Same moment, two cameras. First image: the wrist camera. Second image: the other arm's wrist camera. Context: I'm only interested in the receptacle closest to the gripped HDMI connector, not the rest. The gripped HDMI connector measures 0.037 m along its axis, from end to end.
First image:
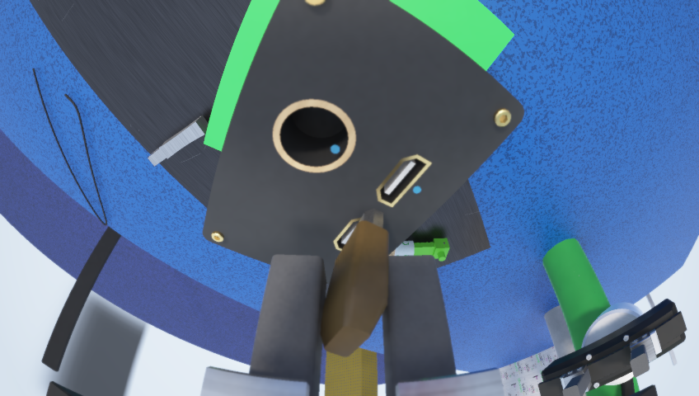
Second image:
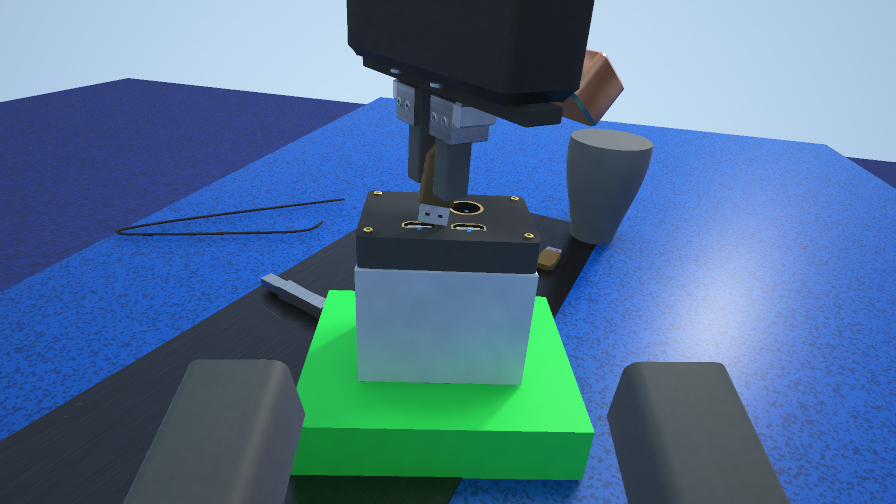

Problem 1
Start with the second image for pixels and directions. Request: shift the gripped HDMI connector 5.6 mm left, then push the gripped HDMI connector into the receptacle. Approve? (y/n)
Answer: No. Tilt the gripped HDMI connector's rear end 8° left and 13° toward the camera, pivoting on its tip. Twist it 5° clockwise, as seen from its rear end. Then make that move, and push it straight in.
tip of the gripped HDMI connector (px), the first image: (364, 227)
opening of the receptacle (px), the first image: (352, 235)
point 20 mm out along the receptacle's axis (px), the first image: (352, 295)
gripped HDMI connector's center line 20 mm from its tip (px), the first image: (356, 278)
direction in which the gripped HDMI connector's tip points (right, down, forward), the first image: [0.13, -0.46, 0.88]
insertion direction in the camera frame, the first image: [0.01, -0.66, 0.75]
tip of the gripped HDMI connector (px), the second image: (431, 223)
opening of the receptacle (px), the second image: (419, 224)
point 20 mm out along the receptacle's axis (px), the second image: (420, 184)
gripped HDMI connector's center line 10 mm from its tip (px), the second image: (435, 202)
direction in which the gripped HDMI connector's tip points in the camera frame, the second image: [-0.19, 0.95, 0.25]
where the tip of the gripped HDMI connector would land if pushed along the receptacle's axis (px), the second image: (431, 225)
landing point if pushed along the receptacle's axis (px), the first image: (364, 224)
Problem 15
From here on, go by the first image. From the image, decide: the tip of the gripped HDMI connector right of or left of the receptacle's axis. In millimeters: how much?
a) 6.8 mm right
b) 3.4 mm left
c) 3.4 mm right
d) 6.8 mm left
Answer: c
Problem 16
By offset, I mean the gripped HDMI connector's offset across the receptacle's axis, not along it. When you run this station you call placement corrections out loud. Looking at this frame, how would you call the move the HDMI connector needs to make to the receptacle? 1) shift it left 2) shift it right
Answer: 1
